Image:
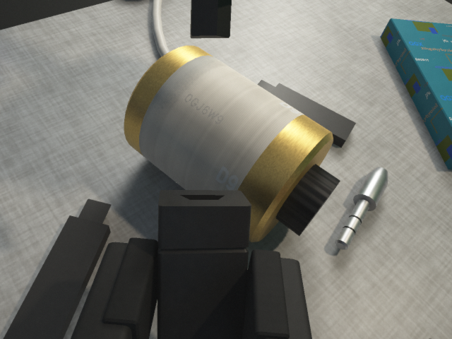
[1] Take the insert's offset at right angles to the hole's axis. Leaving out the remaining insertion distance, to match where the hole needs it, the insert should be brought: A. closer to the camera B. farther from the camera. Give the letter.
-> B

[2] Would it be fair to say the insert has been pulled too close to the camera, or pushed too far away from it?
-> pulled
